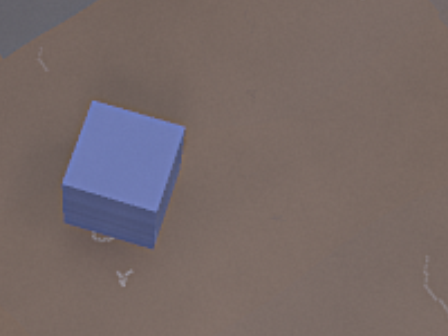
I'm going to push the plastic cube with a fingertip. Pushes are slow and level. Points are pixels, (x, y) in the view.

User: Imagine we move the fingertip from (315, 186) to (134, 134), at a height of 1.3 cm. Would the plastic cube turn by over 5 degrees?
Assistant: Yes.

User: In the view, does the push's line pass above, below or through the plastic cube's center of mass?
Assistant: Above it

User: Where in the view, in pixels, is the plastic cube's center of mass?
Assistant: (123, 175)

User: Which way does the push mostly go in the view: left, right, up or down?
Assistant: left
